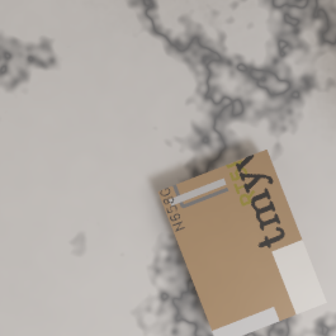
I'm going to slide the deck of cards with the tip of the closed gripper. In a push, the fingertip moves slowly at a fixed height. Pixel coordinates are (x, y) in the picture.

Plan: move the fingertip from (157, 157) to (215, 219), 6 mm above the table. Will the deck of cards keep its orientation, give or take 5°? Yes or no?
Yes
